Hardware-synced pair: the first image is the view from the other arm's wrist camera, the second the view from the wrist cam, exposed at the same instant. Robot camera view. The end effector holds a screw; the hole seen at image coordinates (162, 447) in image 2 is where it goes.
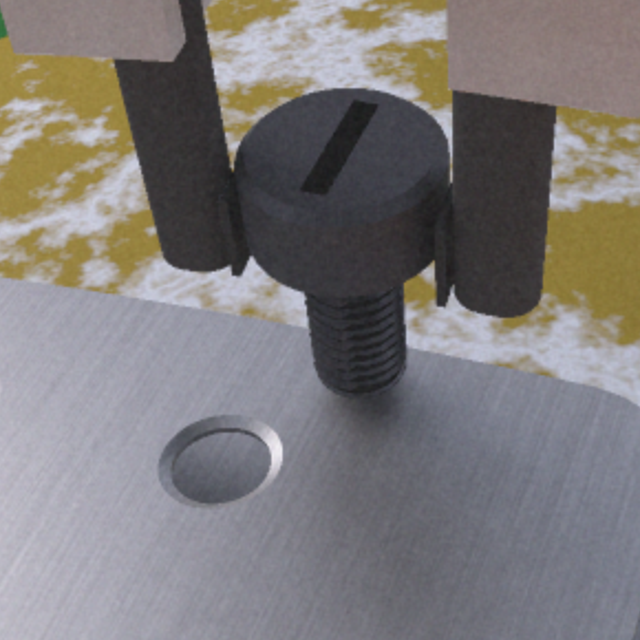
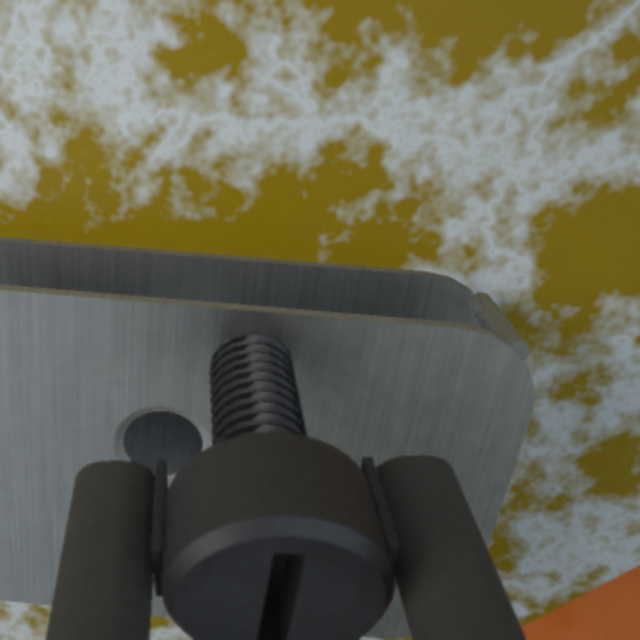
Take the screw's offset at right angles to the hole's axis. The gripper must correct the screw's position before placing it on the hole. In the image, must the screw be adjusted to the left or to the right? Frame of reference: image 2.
To the left

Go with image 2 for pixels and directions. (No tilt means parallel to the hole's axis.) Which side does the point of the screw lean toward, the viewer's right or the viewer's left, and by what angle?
The viewer's left, 3°

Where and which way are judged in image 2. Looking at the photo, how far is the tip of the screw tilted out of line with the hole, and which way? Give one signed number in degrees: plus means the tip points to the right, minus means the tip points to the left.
-3°

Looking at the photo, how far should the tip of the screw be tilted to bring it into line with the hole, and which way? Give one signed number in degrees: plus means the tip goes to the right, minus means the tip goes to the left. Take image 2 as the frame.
3°

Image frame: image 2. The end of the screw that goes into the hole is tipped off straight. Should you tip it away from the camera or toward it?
away

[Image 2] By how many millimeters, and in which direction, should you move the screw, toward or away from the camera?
24 mm away from the camera

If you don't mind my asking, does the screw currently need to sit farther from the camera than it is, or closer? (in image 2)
farther

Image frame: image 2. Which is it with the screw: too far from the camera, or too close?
Too close to the camera, 24 mm.
